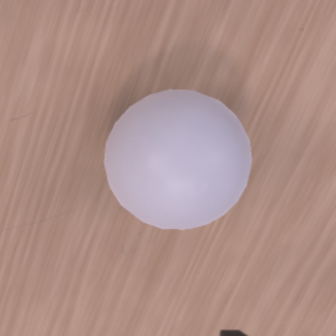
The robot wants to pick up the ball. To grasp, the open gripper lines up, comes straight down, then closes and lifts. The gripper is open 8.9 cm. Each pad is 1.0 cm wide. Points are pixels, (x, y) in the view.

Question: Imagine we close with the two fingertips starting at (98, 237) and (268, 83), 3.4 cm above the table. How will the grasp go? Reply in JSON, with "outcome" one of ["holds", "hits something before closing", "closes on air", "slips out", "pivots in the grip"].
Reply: {"outcome": "holds"}
